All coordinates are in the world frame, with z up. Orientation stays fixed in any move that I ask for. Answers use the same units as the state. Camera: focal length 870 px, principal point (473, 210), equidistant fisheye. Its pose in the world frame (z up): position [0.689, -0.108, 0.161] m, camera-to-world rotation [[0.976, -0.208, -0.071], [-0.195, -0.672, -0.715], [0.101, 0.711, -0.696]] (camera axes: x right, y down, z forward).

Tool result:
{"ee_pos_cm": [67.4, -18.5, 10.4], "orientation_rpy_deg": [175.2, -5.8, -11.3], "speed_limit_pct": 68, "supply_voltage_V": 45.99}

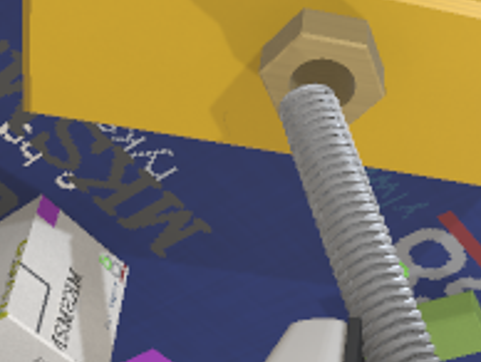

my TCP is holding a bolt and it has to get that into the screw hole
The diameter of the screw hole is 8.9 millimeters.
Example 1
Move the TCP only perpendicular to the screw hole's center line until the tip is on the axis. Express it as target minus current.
[0.2, 0.0, 0.0]

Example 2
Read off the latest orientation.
[175.2, -5.8, -11.3]
